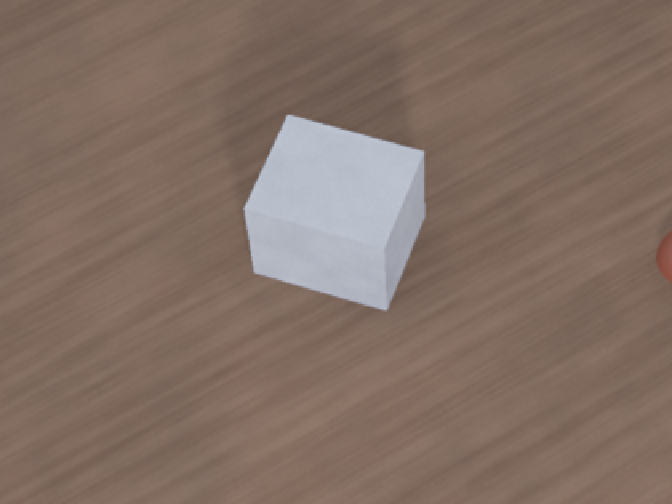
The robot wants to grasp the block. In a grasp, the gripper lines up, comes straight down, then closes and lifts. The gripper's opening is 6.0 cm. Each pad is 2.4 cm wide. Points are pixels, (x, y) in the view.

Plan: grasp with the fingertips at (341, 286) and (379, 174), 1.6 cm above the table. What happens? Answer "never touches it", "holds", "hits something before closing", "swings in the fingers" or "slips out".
holds
